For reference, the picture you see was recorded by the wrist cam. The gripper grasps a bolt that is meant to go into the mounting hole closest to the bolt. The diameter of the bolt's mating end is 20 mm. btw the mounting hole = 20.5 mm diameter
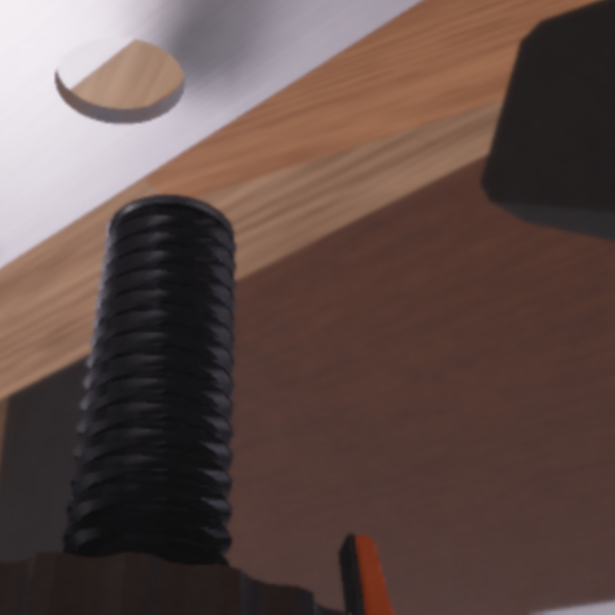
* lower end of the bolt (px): (171, 233)
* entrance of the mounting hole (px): (119, 83)
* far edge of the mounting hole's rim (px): (120, 124)
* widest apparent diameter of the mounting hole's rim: 131 px
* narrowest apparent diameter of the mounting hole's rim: 87 px
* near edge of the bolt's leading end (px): (174, 194)
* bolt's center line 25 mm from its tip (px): (159, 383)
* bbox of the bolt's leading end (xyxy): [112, 194, 230, 268]
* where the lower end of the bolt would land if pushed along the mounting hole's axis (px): (172, 132)
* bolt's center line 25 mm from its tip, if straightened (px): (170, 392)
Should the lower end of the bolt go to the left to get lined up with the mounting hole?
yes
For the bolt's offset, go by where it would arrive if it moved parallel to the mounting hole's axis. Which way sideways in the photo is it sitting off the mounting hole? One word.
right
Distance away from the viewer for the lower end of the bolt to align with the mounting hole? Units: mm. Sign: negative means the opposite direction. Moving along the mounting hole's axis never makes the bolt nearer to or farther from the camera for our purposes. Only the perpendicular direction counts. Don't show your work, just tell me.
-11.8
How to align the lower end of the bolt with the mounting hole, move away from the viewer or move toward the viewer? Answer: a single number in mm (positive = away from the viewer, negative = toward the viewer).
-11.8
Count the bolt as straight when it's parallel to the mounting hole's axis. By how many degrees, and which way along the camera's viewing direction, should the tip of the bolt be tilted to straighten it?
6° toward the camera
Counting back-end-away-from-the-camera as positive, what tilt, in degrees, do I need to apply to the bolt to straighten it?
6 degrees
